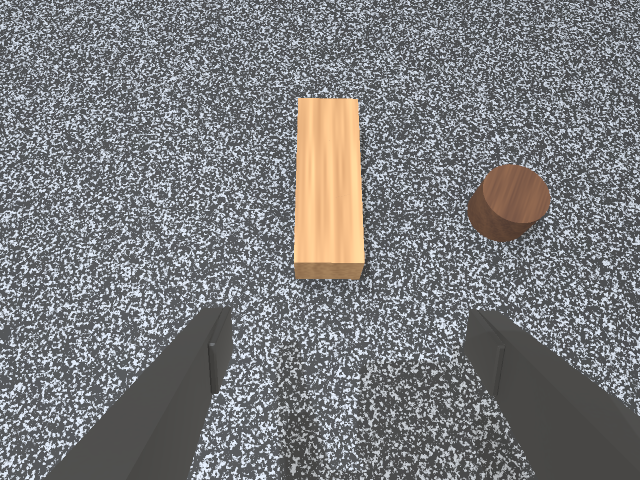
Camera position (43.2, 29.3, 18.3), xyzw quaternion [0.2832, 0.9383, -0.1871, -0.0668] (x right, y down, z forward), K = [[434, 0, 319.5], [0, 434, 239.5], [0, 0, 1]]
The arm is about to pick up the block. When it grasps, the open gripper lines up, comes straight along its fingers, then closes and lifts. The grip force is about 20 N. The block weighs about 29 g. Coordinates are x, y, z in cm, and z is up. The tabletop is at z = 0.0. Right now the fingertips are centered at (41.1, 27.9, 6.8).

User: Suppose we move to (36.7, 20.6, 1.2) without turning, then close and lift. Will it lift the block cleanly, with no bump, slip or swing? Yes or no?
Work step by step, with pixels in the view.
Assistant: Open fingertips: (258, 166) and (393, 168)
Their height above the table: 1.2 cm
Way in: clear.
The fingers overlap it by 1.7 cm from their tips.
Width at the pads: 2.7 cm
Once gripped, the pads press on it head-on.
Weight: about 29 g
Center of mass: (327, 185)
The pads can hold that.
Answer: Yes
